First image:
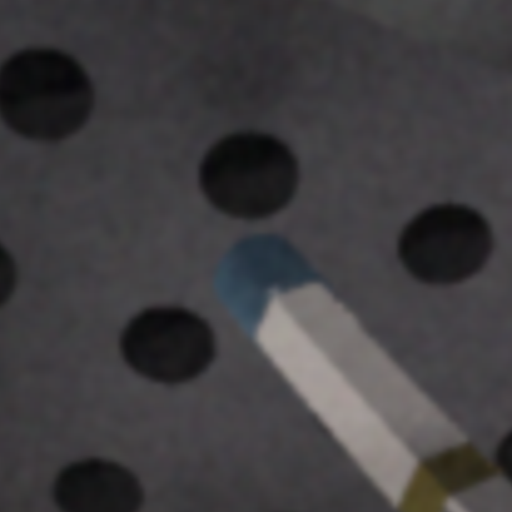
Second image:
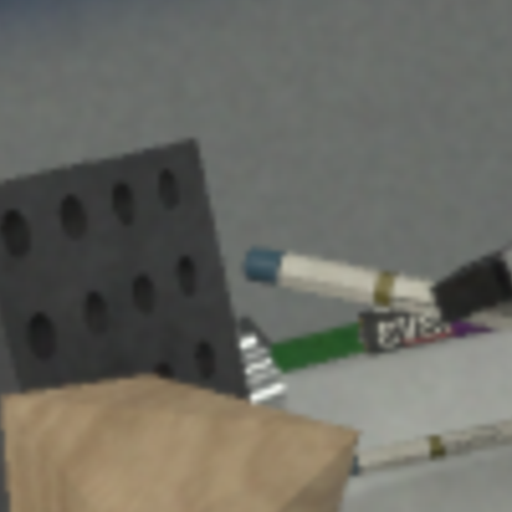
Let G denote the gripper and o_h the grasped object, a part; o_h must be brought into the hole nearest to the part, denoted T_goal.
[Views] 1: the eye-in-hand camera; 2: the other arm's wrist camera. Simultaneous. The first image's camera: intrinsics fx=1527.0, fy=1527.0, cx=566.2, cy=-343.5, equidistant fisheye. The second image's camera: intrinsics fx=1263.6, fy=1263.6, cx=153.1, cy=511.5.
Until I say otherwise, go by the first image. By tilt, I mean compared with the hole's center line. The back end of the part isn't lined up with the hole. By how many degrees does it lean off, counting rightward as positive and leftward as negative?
+20.3°
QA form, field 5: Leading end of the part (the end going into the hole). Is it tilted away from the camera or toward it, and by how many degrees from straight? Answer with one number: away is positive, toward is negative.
-5.3°
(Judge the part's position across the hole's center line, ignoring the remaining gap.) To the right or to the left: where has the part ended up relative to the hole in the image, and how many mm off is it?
To the left, 0.9 mm
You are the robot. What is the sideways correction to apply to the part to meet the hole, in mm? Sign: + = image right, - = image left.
+0.9 mm
